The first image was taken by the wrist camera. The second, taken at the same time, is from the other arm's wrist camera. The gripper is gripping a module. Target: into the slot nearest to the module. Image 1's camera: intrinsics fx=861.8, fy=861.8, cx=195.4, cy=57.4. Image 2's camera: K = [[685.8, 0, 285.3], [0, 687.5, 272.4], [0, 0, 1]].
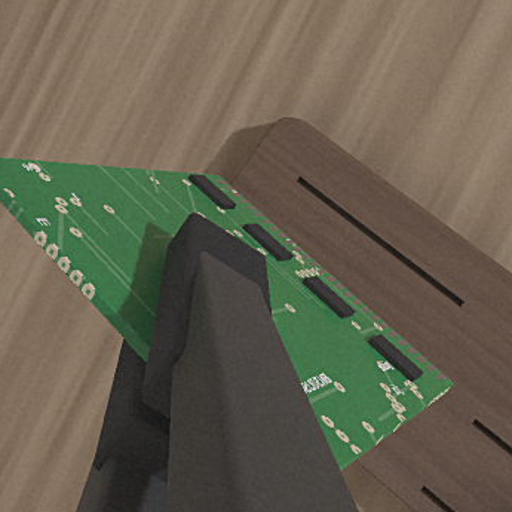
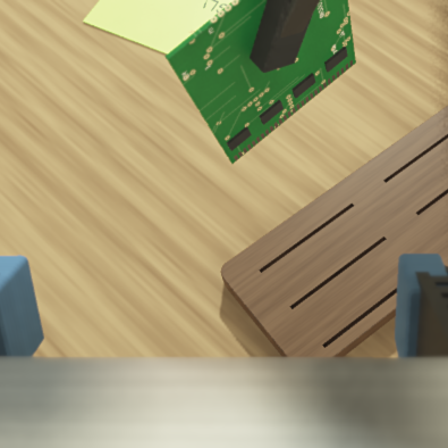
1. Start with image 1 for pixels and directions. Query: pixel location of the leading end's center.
[323, 273]
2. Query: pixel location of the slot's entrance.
[377, 239]
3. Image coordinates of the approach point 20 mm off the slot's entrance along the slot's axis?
[369, 246]
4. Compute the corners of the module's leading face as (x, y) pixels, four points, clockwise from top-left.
[221, 177], [450, 379], [444, 387], [217, 184]
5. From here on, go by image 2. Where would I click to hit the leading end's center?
[293, 112]
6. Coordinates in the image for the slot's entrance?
[307, 237]
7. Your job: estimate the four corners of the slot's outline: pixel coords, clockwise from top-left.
[259, 269], [351, 203], [353, 206], [262, 272]
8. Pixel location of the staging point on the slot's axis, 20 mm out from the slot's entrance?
[306, 216]
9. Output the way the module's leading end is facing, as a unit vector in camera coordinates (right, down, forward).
[0.17, 0.24, 0.96]
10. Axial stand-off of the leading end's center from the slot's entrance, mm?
94 mm
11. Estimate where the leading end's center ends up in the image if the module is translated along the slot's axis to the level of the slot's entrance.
[302, 236]
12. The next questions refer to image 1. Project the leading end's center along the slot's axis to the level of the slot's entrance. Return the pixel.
[376, 230]
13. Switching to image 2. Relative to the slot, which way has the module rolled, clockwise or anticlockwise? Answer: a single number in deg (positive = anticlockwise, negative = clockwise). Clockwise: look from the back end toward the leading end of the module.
0
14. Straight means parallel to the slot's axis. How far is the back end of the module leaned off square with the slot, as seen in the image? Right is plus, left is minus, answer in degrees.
-7°
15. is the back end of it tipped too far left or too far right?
left
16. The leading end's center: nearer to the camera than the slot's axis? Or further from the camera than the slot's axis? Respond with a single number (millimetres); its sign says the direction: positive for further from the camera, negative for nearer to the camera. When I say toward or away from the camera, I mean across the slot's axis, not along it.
1
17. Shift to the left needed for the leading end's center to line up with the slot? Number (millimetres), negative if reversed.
-2
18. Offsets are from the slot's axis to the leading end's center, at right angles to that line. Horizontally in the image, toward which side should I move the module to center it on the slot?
The right.
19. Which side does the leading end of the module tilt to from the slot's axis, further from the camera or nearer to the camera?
further
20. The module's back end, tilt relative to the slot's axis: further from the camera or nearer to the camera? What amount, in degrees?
nearer, 10 degrees
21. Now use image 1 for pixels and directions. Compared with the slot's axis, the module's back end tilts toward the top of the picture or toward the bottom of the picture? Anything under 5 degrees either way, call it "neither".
neither
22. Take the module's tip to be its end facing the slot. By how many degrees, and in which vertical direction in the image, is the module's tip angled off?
3° down
